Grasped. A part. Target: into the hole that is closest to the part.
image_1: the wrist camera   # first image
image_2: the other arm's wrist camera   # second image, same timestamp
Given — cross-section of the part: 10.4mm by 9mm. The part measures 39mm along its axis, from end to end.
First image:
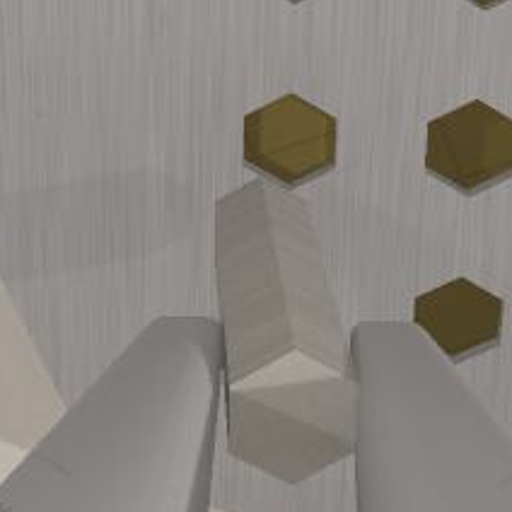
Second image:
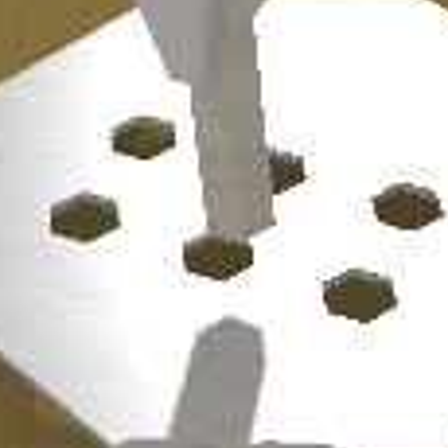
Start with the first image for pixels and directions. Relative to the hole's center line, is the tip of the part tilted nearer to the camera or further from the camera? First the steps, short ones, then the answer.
Tip at [260, 226]
30 mm back along its center line: [283, 360]
If it were straight, that would be at [248, 400]
The difference has a component of 39.5 px nearer to the camera
At about 11.14 px/mm, that's 39.5 / 11.14 = 3.5 mm
Its tail end leans asin(3.5 / 30) = 7° that way, so its tip points further from the camera
=> Further

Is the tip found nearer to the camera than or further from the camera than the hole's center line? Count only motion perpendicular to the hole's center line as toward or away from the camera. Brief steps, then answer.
The first image: tip at [260, 226], hole at [289, 142]
The second image: tip at [240, 220], hole at [218, 254]
Let g be the gap along the axis, d the offset away from the first image's camera, and s the offset to the right in the first image
s ≈ -2.6 mm
In the first image it looks 8.3 mm out along the axis: 0.39 g + 0.92 d + 0.02 s = 8.3
In the second image it looks 4.5 mm out along the axis: 0.73 g - 0.31 d + 0.61 s = 4.5
Solving: g = 10.3 mm, d = 4.7 mm
=> Further

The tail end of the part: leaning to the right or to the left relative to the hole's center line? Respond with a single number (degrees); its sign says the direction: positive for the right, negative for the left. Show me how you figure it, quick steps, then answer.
Tip at [260, 226]
30 mm back along its center line: [283, 360]
If it were straight, that would be at [248, 400]
The difference has a component of 33.3 px to the right
At about 12.96 px/mm, that's 33.3 / 12.96 = 2.6 mm
Its tail end leans asin(2.6 / 30) = 5° that way, so its tip points to the left
=> +5
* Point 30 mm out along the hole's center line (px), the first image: [286, 282]
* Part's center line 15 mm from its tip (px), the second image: [228, 124]
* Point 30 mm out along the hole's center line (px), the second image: [210, 82]
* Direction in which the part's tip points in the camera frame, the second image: [0.10, 0.85, 0.51]
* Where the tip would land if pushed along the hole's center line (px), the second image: [241, 276]
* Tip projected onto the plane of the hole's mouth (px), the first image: [263, 182]

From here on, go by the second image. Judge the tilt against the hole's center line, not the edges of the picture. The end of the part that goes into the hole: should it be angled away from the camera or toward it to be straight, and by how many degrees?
Away from the camera, 7°
